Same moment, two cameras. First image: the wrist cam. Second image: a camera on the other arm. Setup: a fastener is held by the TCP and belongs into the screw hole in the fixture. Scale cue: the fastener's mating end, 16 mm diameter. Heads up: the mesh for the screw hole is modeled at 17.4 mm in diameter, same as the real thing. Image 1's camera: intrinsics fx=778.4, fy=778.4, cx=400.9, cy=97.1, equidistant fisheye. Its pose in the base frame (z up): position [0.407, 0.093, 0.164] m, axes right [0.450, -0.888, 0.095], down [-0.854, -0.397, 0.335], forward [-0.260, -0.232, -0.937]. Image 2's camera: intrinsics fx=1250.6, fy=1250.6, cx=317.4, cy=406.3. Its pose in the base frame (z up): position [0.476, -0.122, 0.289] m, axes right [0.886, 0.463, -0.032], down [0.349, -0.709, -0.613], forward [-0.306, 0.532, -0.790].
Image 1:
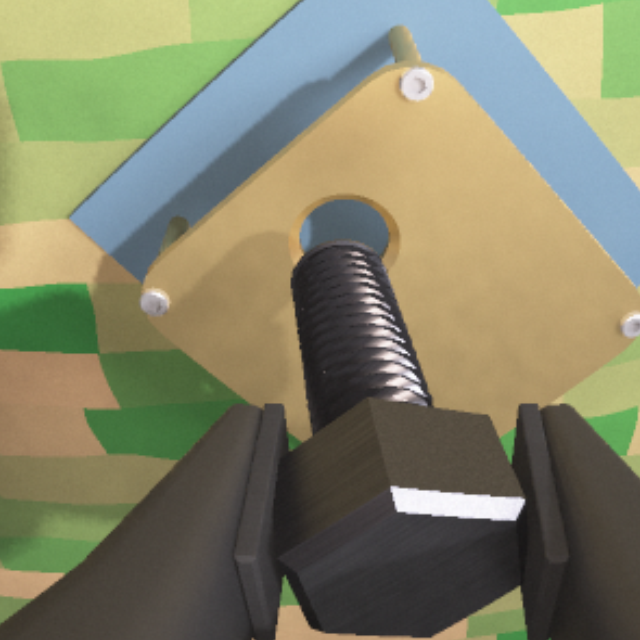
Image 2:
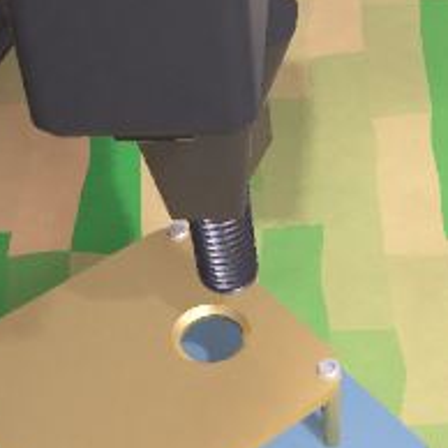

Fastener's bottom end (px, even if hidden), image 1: (339, 279)
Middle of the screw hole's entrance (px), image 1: (344, 243)
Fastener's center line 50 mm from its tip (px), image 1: (398, 517)
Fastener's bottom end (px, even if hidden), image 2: (228, 271)
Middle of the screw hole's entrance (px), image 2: (211, 333)
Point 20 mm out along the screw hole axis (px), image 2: (203, 282)
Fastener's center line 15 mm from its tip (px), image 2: (222, 233)
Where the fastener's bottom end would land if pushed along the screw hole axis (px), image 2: (235, 329)
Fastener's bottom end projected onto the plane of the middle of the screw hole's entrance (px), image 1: (336, 214)
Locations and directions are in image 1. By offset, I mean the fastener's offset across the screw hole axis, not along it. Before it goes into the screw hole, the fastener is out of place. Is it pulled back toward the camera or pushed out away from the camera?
Pulled back
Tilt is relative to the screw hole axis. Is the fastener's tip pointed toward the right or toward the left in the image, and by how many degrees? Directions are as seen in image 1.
Toward the left, 6°
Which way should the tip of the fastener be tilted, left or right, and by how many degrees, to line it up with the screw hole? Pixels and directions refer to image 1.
Right, 6 degrees
